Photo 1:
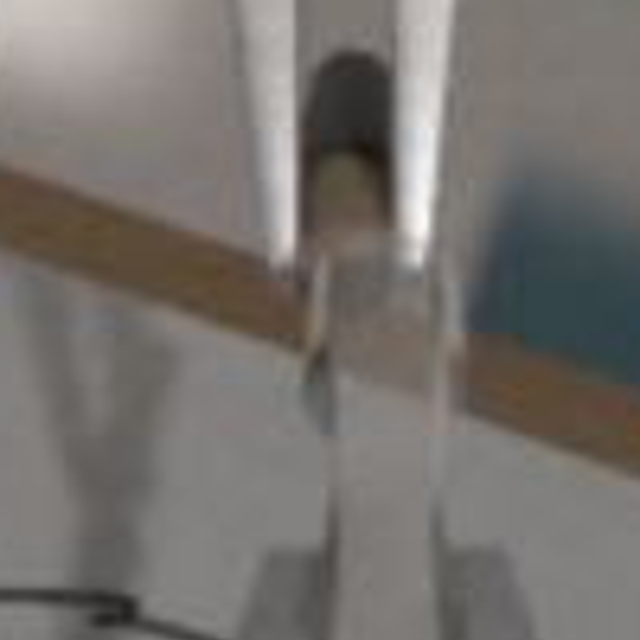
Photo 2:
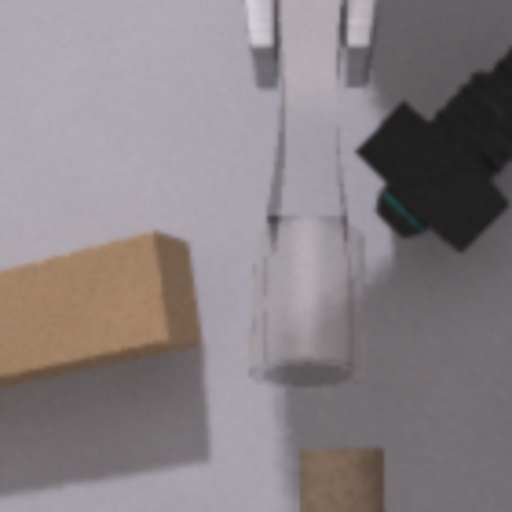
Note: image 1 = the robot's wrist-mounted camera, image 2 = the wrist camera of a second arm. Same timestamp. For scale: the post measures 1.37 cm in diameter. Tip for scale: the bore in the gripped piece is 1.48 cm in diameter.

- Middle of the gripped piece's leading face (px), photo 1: (384, 293)
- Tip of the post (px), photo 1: (344, 274)
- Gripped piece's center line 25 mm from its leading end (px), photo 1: (385, 392)
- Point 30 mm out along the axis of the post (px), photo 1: (341, 343)
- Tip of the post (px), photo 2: (341, 449)
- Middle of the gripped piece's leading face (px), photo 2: (307, 375)
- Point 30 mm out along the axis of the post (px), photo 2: (338, 268)
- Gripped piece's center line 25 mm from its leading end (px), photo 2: (308, 236)
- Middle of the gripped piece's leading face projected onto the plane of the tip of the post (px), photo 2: (308, 449)
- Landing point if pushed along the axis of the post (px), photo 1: (383, 268)
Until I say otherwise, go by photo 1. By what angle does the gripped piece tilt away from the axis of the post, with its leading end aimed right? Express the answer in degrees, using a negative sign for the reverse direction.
0
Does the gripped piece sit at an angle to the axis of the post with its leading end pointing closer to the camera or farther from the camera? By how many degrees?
10° closer
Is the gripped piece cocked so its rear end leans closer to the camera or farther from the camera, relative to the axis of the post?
Farther
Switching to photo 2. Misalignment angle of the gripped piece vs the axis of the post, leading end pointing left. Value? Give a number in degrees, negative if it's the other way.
1
